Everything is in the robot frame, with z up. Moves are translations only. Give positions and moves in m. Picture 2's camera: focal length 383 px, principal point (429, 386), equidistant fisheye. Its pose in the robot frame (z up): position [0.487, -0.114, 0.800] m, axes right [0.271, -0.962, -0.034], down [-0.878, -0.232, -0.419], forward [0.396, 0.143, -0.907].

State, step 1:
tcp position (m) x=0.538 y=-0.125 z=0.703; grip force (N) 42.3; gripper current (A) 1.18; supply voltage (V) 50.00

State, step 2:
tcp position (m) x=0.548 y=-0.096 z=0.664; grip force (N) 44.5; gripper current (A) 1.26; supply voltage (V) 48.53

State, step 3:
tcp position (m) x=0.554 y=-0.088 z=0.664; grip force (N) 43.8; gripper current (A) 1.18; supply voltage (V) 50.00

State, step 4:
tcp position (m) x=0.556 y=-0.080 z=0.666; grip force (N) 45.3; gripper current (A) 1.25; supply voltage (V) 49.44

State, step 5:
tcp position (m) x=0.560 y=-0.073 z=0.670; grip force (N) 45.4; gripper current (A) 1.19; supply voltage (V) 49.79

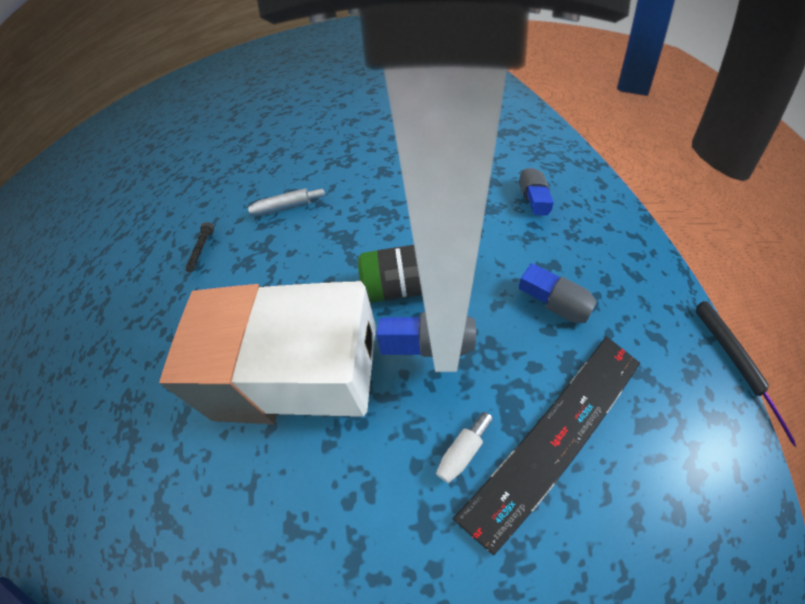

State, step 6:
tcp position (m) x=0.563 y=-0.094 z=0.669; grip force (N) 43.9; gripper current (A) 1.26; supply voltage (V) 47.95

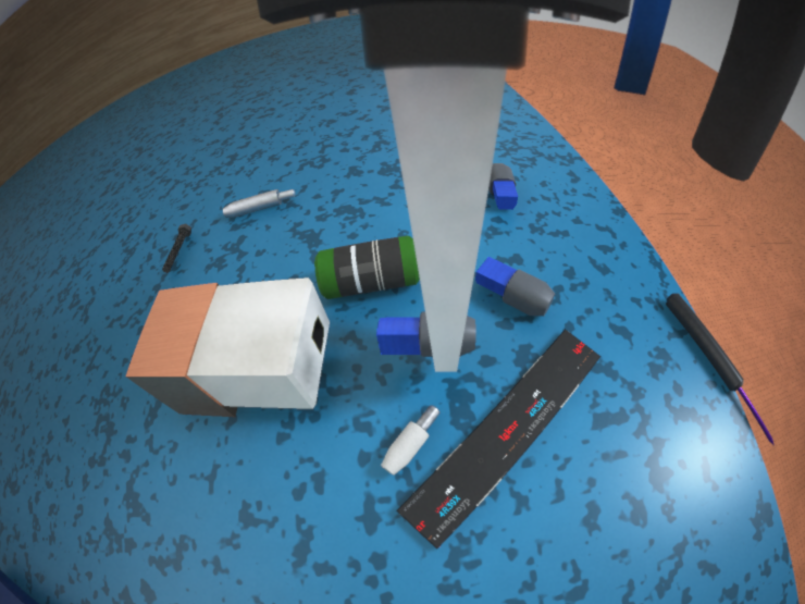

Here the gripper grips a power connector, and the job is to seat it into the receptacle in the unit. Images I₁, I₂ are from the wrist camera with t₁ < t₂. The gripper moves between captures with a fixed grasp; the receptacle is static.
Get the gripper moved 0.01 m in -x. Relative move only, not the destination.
x=-0.010 y=0.000 z=0.000
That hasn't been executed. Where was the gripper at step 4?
x=0.556 y=-0.080 z=0.666
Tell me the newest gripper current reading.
1.26 A
